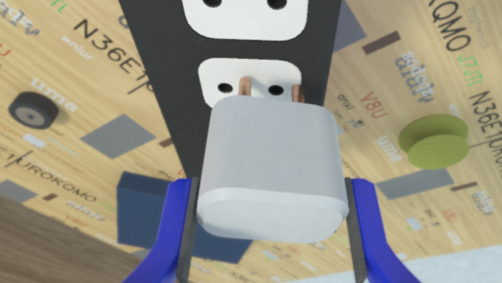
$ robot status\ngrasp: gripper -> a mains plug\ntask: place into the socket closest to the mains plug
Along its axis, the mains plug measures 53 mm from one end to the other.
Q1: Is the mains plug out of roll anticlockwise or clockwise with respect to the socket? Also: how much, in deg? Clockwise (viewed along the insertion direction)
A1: Clockwise, 11°

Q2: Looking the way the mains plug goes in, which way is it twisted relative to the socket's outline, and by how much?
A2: Clockwise, 11°

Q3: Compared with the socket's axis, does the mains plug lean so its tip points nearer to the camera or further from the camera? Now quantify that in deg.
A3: Further, 3°

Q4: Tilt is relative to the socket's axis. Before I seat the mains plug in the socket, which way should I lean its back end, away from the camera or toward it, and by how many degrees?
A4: Away from the camera, by 3 degrees.

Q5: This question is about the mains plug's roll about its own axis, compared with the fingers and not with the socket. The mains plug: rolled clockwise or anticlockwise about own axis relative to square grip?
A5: Clockwise

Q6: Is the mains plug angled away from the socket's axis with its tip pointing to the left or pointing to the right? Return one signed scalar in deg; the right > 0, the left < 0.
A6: -3

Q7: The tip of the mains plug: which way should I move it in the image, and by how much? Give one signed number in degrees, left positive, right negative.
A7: -3°

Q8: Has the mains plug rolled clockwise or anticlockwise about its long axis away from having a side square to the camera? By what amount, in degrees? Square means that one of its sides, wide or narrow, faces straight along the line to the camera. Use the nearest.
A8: Clockwise, 11°

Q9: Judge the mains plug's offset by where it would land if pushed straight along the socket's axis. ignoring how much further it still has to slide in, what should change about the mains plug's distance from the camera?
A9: make it farther

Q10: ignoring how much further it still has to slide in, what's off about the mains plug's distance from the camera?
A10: it's too close
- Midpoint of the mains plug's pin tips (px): x=271, y=83
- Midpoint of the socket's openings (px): x=250, y=89
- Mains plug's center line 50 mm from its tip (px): x=271, y=213
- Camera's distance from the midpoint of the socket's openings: 13.4 cm
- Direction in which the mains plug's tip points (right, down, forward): [0.00, -0.73, 0.68]
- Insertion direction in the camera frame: [0.06, -0.77, 0.64]

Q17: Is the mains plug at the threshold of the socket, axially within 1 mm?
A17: Yes
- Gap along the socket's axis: 0.7 mm
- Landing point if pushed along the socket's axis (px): x=271, y=82
